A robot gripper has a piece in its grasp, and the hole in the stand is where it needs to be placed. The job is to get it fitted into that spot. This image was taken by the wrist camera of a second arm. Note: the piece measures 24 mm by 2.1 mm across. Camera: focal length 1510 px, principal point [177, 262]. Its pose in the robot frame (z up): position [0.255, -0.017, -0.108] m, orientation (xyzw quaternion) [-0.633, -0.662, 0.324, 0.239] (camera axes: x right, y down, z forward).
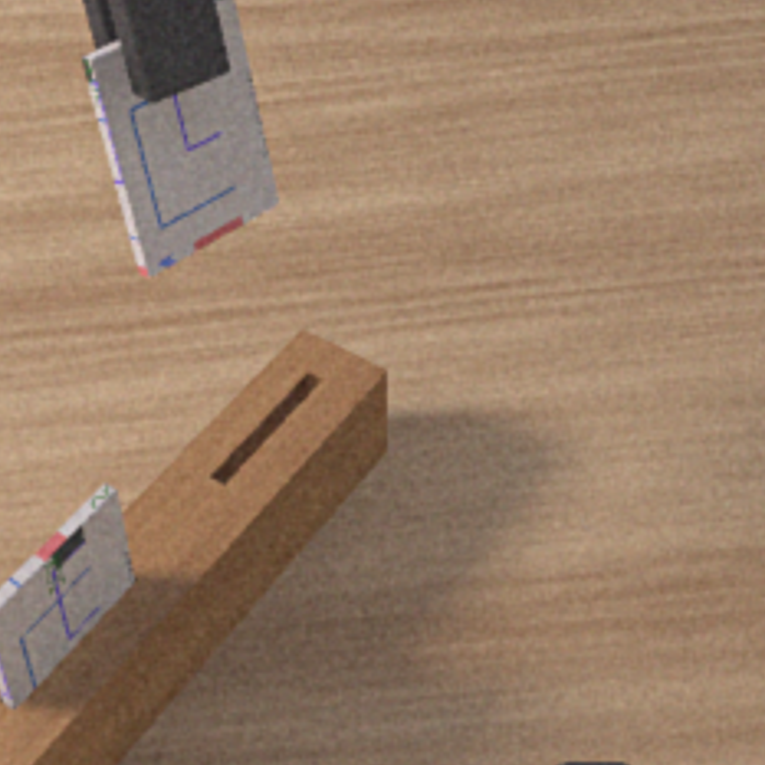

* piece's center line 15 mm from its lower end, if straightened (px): [203, 155]
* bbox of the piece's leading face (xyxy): [140, 202, 280, 279]
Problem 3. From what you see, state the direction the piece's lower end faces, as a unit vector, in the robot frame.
[0.25, 0.16, -0.95]
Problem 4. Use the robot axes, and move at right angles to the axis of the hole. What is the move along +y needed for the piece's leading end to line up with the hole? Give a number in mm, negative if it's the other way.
6.7
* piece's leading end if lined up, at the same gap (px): [256, 284]
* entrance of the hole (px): [267, 426]
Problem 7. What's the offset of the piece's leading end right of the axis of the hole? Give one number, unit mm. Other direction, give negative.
-5.5
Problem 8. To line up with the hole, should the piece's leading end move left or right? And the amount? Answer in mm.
5.5 mm right
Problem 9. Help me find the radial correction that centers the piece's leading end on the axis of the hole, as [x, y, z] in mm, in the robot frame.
[9.2, 6.7, 0.0]
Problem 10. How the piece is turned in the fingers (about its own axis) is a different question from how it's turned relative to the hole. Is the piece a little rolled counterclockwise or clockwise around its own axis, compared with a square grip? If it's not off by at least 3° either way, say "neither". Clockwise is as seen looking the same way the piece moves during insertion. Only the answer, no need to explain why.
counterclockwise
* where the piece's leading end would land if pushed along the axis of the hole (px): [226, 380]
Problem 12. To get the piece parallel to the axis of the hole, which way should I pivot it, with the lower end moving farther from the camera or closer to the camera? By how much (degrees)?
16° farther
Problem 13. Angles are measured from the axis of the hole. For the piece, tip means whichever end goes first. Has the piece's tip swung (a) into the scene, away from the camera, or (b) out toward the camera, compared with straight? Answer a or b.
b
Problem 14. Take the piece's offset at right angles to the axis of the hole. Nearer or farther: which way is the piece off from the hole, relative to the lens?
Farther
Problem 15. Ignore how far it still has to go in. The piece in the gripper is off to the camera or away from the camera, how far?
Away from the camera, 9.9 mm.
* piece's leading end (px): [211, 239]
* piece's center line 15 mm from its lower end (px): [188, 142]
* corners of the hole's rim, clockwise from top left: [308, 371], [323, 379], [224, 485], [208, 476]
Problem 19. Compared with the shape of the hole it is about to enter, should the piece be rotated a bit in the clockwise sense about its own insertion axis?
No
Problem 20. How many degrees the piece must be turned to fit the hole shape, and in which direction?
11° counterclockwise
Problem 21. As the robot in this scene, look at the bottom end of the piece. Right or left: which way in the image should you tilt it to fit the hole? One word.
left
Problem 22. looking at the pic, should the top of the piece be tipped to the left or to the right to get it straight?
right
